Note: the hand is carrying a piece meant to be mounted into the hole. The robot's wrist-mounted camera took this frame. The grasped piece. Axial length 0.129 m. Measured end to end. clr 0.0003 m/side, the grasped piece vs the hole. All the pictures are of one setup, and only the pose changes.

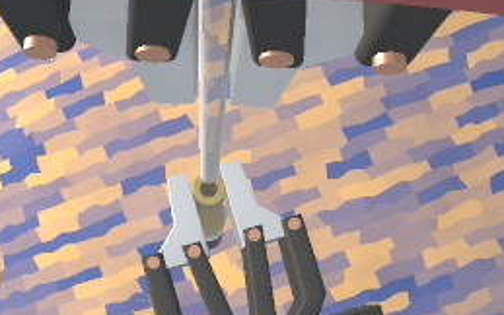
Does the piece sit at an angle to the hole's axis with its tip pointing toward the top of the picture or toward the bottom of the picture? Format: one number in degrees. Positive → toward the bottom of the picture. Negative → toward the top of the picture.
0
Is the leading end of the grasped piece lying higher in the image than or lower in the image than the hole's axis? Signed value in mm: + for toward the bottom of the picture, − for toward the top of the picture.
0.0
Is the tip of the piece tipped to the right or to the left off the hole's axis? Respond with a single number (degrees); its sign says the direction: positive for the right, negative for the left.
0
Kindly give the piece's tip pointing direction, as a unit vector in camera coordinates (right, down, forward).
[-0.04, 0.23, 0.97]
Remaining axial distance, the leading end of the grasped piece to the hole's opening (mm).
Can't tell exactly from nearly end-on: roughly 2 to 27 mm. A side view would settle it.

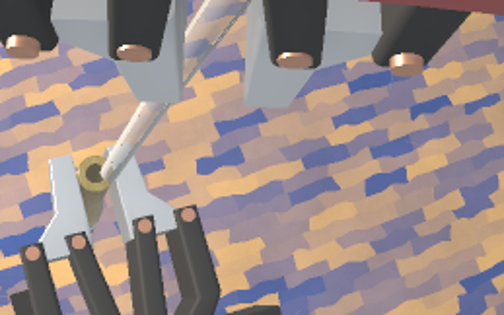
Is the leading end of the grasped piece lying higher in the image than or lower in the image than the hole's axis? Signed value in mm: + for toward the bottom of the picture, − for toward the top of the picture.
0.1
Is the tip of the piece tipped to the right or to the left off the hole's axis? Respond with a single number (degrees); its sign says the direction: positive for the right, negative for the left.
-3
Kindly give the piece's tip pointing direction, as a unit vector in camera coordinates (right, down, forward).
[-0.31, 0.22, 0.92]
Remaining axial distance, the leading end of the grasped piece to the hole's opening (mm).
Can't tell exactly from nearly end-on: roughly 0 to 6 mm. A side view would settle it.
